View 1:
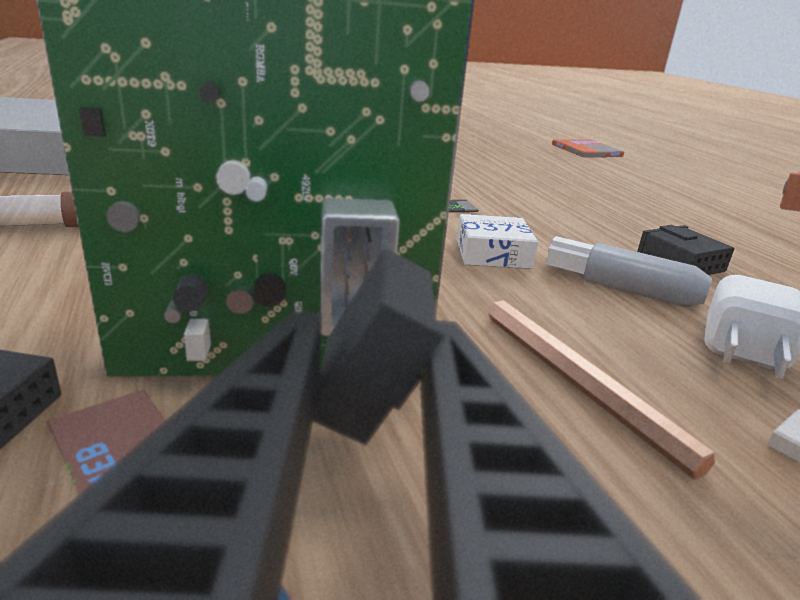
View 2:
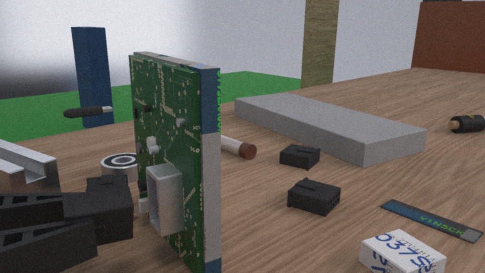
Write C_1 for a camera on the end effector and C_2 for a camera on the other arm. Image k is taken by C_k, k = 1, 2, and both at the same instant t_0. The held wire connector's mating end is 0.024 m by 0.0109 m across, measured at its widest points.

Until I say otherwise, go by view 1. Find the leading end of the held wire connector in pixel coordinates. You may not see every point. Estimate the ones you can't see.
(378, 307)
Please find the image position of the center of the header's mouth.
(358, 279)
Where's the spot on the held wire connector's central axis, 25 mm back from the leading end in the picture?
(373, 378)
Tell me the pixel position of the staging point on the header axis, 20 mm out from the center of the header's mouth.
(365, 326)
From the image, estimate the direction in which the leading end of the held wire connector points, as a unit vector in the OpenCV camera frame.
[-0.01, -0.45, 0.89]
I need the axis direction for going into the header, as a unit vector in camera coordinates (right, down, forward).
[-0.13, -0.46, 0.88]
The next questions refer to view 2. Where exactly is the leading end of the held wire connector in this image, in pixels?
(131, 212)
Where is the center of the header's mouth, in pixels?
(153, 202)
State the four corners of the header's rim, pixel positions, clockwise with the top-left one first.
(147, 172), (156, 181), (159, 231), (150, 220)
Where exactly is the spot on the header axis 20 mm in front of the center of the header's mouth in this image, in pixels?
(107, 213)
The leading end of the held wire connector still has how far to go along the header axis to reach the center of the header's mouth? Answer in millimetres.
11.0 mm
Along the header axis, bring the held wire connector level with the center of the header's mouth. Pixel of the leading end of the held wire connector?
(155, 206)
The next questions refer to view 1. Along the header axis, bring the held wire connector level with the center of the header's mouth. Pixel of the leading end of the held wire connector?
(373, 283)
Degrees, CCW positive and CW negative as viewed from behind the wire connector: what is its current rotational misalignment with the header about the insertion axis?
-26°
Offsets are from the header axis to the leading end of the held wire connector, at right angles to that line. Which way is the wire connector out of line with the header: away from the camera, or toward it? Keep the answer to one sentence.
It is out of line away from the camera.
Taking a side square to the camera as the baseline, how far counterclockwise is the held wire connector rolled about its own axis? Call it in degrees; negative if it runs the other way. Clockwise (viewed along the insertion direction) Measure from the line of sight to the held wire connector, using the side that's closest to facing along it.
-27
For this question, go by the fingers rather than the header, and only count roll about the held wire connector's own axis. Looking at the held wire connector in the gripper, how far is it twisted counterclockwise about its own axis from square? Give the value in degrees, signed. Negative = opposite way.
-26
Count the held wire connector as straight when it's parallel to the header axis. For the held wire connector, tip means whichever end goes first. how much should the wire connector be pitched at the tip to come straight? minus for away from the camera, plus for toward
+2°
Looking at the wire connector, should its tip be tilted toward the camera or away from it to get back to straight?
toward
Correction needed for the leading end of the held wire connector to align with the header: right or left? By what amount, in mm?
left, 3.0 mm
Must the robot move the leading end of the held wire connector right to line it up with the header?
no
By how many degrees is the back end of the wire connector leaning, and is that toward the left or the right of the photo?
7°, toward the left.
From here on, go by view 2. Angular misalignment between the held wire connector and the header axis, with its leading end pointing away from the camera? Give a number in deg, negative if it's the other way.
-6
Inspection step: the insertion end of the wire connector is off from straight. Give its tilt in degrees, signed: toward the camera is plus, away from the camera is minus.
6°
